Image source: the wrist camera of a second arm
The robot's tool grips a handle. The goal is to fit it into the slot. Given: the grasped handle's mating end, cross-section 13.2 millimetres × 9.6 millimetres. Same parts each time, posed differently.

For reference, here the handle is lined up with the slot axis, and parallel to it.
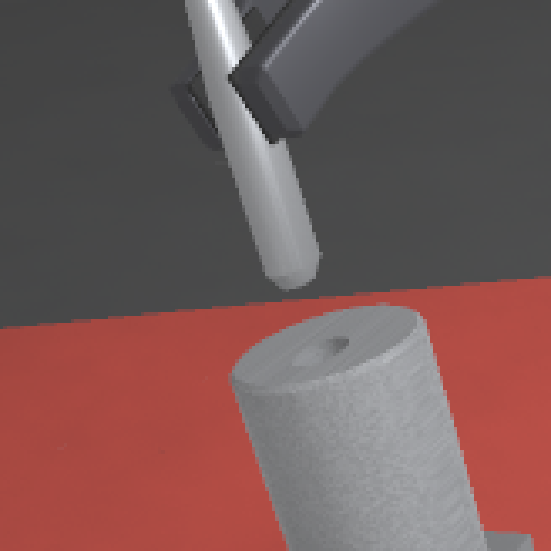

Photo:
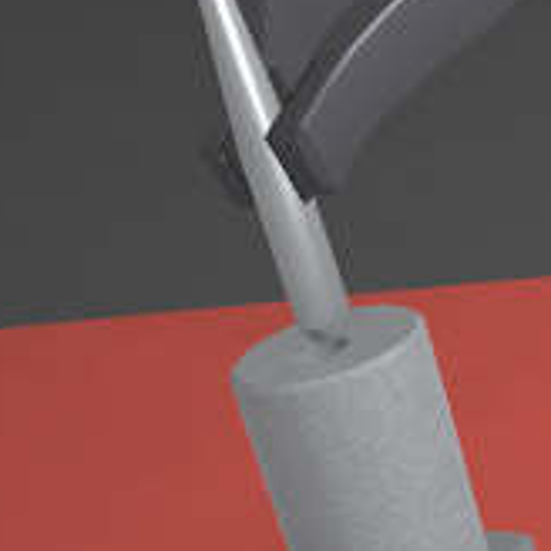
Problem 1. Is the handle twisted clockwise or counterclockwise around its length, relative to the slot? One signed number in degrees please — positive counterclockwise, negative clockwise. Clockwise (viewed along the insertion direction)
6

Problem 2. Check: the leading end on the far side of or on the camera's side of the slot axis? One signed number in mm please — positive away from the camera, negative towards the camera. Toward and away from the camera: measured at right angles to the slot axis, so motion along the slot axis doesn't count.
3.0

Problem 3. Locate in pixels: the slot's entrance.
(320, 351)

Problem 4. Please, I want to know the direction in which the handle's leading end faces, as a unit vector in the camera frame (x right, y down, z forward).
[0.32, 0.91, 0.26]

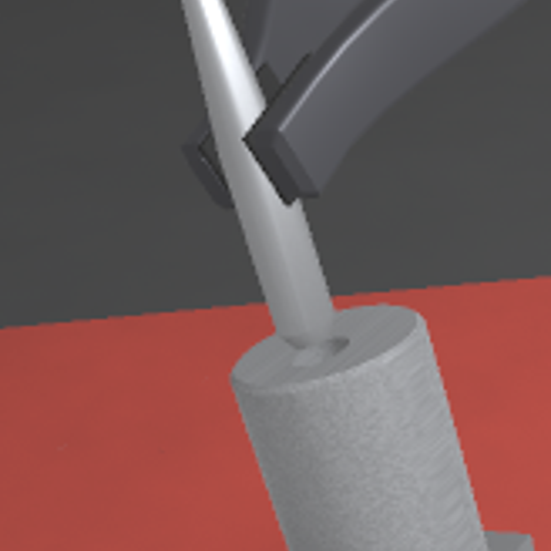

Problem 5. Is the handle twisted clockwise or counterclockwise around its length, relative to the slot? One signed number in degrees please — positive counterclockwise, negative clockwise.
-15

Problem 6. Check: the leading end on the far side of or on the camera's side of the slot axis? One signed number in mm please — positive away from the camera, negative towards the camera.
-3.7

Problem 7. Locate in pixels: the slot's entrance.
(320, 351)

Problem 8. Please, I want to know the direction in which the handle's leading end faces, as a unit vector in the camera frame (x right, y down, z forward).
[0.30, 0.91, 0.29]

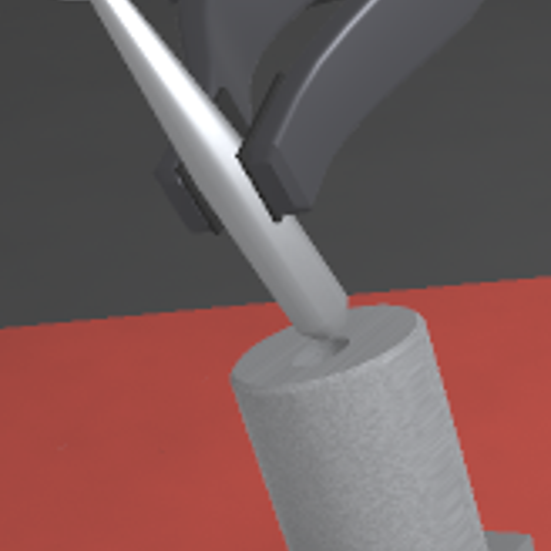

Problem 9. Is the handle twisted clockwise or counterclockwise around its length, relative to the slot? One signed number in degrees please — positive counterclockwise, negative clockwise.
-13

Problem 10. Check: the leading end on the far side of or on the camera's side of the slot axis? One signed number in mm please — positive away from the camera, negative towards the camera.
0.2

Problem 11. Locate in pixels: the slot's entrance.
(320, 351)

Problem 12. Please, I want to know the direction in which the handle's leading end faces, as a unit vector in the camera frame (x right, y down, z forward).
[0.53, 0.76, 0.38]

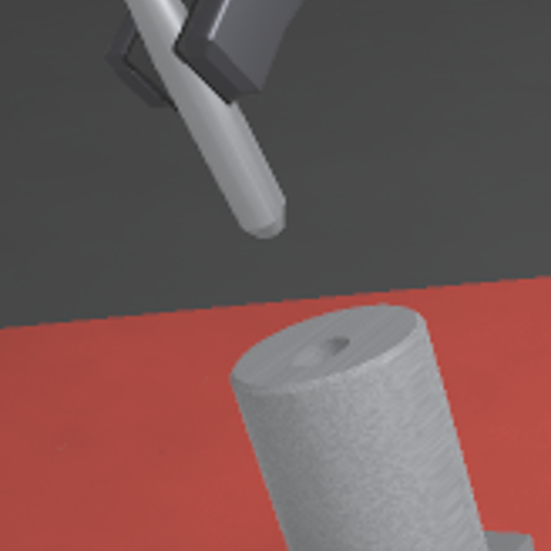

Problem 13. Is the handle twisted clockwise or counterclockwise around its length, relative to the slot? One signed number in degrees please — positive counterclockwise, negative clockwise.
31

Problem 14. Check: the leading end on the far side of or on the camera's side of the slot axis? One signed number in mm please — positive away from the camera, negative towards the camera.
-2.2

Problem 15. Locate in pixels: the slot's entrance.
(320, 351)

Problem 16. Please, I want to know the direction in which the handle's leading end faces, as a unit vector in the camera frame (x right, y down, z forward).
[0.42, 0.76, 0.50]
